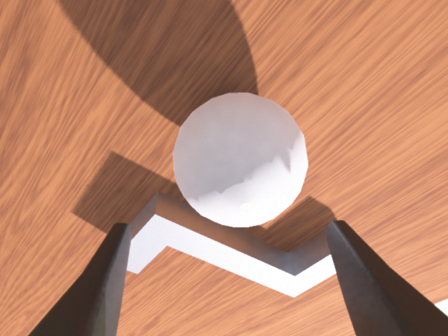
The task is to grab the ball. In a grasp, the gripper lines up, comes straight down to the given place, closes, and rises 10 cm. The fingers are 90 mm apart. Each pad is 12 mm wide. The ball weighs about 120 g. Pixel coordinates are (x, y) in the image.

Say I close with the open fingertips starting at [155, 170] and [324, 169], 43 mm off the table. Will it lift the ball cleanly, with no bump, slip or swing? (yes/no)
yes
